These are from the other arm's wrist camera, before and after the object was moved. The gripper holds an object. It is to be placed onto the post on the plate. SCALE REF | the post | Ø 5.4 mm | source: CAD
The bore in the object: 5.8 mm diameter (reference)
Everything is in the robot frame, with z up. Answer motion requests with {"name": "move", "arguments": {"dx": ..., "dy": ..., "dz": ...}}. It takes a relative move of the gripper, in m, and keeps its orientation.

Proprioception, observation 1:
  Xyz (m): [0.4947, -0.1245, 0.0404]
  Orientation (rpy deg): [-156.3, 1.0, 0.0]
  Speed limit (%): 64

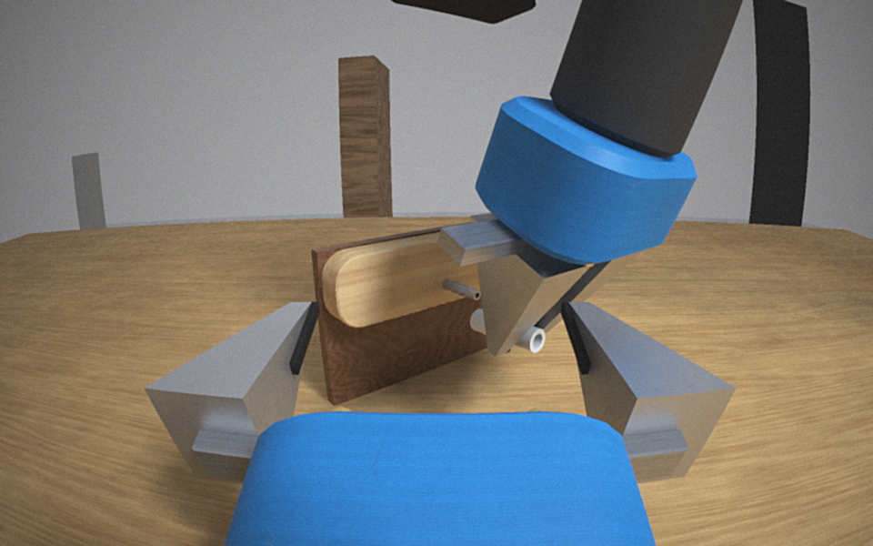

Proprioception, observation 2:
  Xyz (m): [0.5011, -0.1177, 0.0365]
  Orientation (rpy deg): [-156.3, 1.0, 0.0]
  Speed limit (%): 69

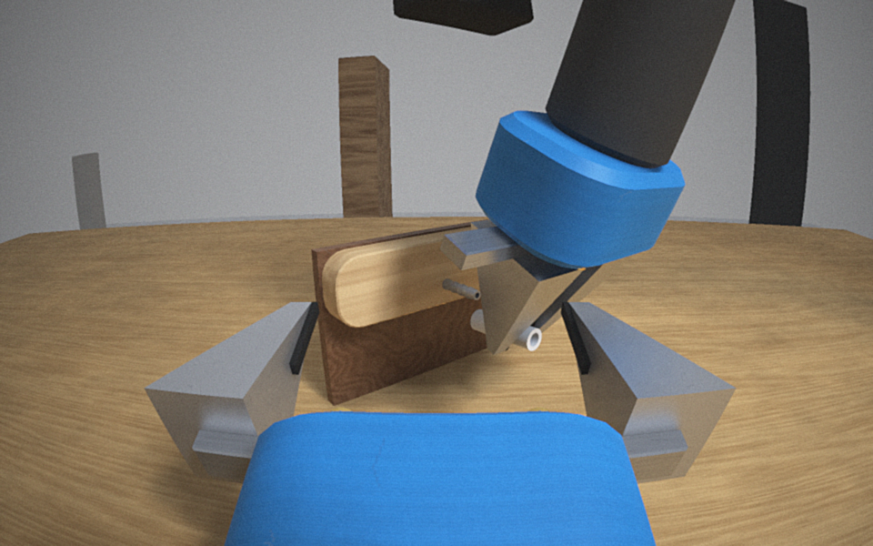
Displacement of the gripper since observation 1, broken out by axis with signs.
[0.0064, 0.0068, -0.0039]
